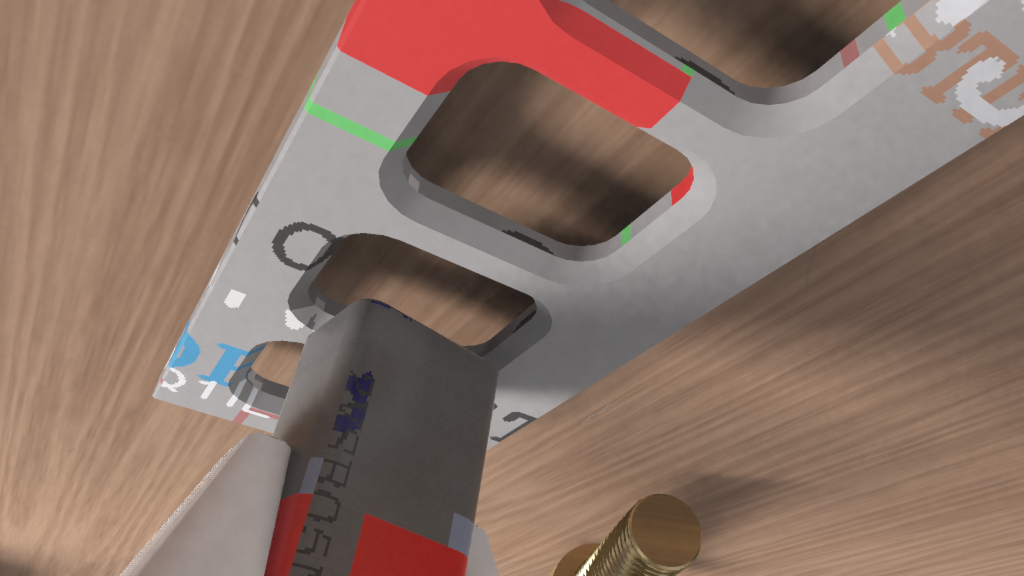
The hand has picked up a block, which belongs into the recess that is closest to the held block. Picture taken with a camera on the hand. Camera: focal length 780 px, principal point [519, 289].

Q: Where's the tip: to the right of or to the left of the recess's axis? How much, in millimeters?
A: Left, 1.0 mm
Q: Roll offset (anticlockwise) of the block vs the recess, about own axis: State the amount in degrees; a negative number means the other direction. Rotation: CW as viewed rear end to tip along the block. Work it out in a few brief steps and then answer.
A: Across its tip, its midline runs from [335, 317] to [465, 387]
Matched to the recess, that would run from [330, 323] to [472, 383]
So it's rolled about 9° clockwise
Answer: -9
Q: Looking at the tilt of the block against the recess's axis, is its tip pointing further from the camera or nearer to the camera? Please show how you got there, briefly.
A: Tip at [403, 354]
20 mm back along its center line: [366, 501]
If it were straight, that would be at [375, 505]
The difference has a component of 1.7 px nearer to the camera
At about 2.95 px/mm, that's 1.7 / 2.95 = 0.6 mm
Its rear end leans asin(0.6 / 20) = 2° that way, so its tip points further from the camera
Answer: Further
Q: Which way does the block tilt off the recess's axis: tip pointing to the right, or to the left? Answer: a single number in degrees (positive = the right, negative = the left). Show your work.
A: Tip at [403, 354]
20 mm back along its center line: [366, 501]
If it were straight, that would be at [375, 505]
The difference has a component of 9.6 px to the left
At about 8.87 px/mm, that's 9.6 / 8.87 = 1.1 mm
Its rear end leans asin(1.1 / 20) = 3° that way, so its tip points to the right
Answer: 3
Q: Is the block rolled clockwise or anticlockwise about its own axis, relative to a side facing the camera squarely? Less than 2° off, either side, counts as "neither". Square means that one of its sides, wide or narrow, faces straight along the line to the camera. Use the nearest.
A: Clockwise
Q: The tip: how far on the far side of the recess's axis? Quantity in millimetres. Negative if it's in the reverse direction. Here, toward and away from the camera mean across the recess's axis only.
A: 6.5
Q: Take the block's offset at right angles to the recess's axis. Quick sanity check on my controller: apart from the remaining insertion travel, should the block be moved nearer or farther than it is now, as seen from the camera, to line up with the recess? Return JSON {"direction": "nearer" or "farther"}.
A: {"direction": "nearer"}
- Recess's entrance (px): [419, 315]
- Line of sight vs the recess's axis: 58°
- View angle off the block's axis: 59°
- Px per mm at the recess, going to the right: 8.1
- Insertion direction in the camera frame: [0.08, -0.81, 0.58]
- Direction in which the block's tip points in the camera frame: [0.12, -0.79, 0.61]
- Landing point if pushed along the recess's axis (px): [406, 340]
